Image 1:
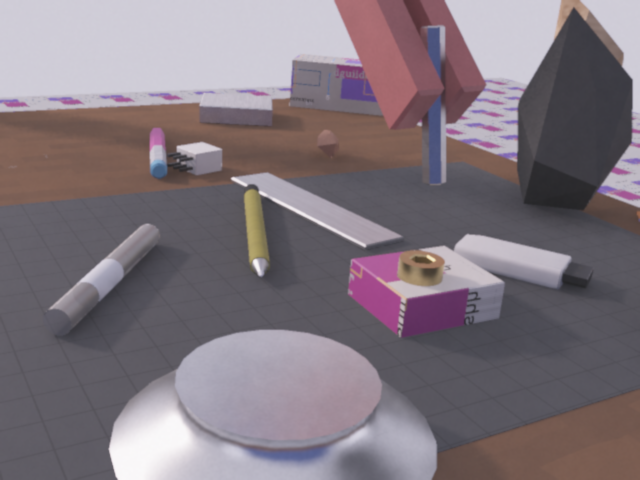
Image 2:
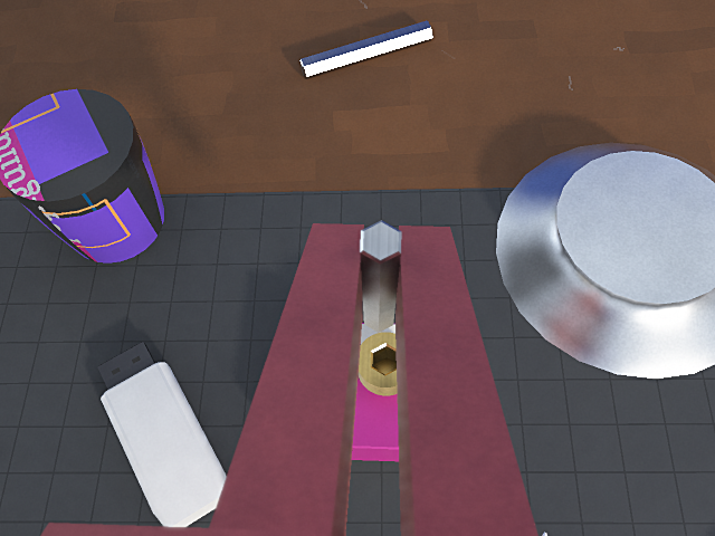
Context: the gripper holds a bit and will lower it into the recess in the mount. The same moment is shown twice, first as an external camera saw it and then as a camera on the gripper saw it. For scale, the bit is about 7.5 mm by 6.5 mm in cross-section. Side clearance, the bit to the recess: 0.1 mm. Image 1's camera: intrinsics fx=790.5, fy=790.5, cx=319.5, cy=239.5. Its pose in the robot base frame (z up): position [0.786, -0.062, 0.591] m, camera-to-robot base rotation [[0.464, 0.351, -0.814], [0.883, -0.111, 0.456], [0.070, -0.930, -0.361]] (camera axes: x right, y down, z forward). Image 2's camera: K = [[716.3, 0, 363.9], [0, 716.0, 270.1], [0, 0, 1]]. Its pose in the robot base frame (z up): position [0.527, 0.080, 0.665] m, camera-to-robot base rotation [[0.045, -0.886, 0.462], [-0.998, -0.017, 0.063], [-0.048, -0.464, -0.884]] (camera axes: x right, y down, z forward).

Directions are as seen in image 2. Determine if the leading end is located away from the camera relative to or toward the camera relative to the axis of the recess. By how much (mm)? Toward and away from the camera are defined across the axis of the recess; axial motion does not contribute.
0 mm

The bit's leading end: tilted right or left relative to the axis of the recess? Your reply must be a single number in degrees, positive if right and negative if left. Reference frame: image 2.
-1

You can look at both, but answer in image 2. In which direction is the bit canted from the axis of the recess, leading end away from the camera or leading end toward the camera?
Away

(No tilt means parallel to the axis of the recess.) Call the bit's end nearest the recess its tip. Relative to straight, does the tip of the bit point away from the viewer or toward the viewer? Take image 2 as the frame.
away
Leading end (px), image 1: [434, 183]
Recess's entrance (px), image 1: [422, 259]
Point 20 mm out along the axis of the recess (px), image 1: [429, 201]
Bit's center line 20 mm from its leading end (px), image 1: [433, 120]
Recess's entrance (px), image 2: [385, 359]
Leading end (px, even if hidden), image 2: [378, 316]
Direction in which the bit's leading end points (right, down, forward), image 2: [0.01, 0.31, 0.95]
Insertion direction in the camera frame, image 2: [0.05, 0.46, 0.88]
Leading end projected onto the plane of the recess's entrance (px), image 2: [382, 358]
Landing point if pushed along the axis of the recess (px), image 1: [424, 258]

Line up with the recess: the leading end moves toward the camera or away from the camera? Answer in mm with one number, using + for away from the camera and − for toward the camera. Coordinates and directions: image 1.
0

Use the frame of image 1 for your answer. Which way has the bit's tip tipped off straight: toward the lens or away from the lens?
Toward the lens, by 6°.

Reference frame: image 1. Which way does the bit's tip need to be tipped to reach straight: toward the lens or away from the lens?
Away from the lens, by 6°.
